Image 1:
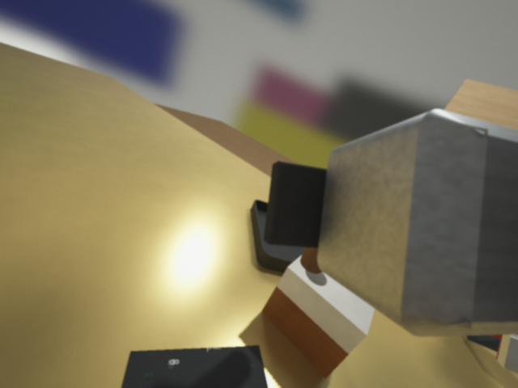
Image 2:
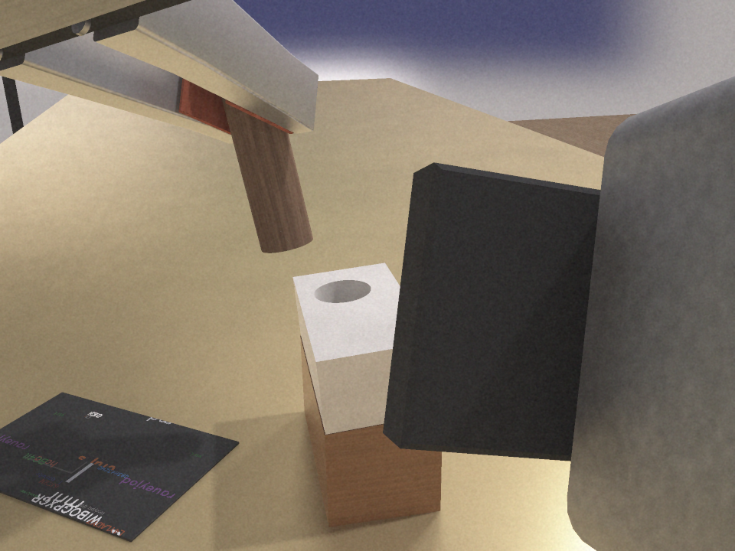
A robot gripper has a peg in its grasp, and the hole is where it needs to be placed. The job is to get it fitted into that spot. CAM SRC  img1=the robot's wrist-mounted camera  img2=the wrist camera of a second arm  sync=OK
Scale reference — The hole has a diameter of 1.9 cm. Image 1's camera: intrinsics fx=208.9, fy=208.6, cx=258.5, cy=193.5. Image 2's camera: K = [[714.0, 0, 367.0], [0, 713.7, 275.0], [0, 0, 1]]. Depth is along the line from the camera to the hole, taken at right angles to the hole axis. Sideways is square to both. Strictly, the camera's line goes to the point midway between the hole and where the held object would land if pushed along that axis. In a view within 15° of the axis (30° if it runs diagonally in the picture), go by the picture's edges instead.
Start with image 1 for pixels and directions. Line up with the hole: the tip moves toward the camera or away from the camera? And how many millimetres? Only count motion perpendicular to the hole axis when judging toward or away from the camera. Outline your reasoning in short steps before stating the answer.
Image 1: tip at (311, 264), hole at (316, 275)
Image 2: tip at (287, 244), hole at (342, 291)
Let g be the gap along the axis, d the offset away from image 1's camera, and s the offset to the right in image 1
s ≈ -7.1 mm
In image 1 it looks 4.6 mm out along the axis: 0.81 g + 0.59 d + 0.01 s = 4.6
In image 2 it looks -16.2 mm across the axis (right is positive): 0.98 d + 0.2 s = -16.2
Solving: g = 16.8 mm, d = -15.1 mm
Answer: Away, 15.1 mm
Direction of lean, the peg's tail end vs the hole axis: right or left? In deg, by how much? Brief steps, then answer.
Tip at (311, 264)
10 mm back along its center line: (316, 253)
If it were straight, that would be at (318, 254)
The difference has a component of 1.6 px left
At about 1.54 px/mm, that's 1.6 / 1.54 = 1.0 mm
Its tail end leans asin(1.0 / 10) = 6° that way, so its tip points right
Answer: Left, 6°
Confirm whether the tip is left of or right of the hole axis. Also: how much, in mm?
Left, 7.1 mm
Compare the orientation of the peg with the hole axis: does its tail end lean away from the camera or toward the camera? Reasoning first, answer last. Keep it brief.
Tip at (311, 264)
10 mm back along its center line: (316, 253)
If it were straight, that would be at (318, 254)
The difference has a component of 0.7 px toward the camera
At about 0.75 px/mm, that's 0.7 / 0.75 = 0.9 mm
Its tail end leans asin(0.9 / 10) = 5° that way, so its tip points away from the camera
Answer: Toward
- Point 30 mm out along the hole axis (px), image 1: (334, 248)
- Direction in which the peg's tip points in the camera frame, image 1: [-0.21, 0.87, 0.45]
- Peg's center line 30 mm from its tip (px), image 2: (264, 153)
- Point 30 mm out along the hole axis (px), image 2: (332, 203)
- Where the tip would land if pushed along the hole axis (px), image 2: (293, 291)
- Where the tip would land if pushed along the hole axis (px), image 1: (301, 279)
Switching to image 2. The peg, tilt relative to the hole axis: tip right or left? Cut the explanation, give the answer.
Right
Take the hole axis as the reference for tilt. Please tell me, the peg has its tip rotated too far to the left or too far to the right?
Too far to the right.
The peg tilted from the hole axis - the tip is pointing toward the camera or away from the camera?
Toward
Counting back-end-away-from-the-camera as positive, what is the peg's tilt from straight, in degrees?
5 degrees
